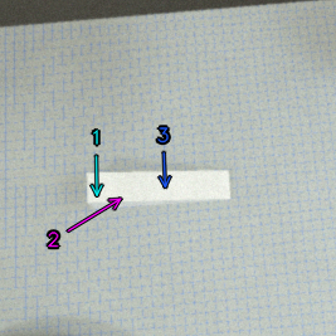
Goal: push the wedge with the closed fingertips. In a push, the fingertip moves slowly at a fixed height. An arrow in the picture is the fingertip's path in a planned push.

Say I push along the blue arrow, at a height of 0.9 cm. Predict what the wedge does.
It slides, and turns clockwise by about 20° (seen from above).
